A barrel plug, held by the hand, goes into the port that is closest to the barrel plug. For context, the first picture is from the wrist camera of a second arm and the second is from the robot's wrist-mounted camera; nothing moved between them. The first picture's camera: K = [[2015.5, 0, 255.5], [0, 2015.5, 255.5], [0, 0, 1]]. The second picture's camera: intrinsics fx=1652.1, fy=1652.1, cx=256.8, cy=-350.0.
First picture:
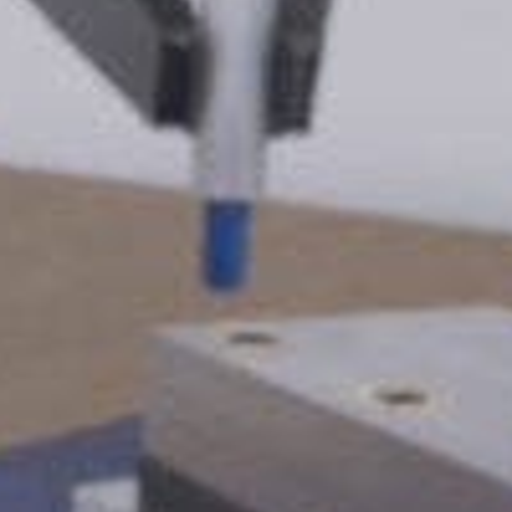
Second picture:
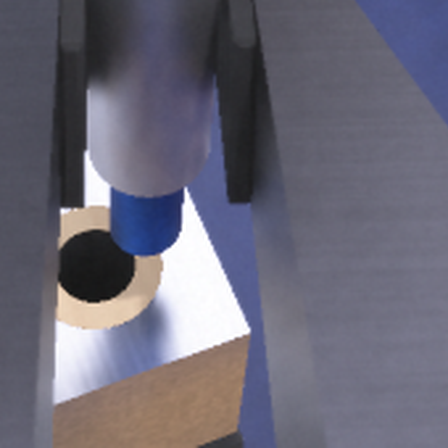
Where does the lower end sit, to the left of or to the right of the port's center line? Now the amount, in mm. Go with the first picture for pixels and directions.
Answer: 3.7 mm left
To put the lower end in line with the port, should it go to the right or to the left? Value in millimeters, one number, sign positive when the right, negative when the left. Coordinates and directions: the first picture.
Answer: 3.7
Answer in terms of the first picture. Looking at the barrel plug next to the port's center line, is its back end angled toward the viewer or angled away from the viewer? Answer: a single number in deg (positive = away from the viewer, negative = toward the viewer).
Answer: 1
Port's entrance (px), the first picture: [251, 338]
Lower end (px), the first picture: [221, 289]
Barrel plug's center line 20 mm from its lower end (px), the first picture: [231, 117]
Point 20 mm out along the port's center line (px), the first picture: [259, 168]
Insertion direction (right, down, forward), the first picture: [-0.04, 0.99, 0.15]
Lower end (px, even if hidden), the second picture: [145, 228]
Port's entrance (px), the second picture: [95, 265]
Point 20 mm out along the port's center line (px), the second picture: [99, 105]
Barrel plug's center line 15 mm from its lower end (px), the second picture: [149, 108]
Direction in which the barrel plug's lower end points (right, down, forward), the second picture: [-0.06, 0.77, 0.63]
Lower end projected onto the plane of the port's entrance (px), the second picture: [142, 271]
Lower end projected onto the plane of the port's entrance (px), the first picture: [219, 337]
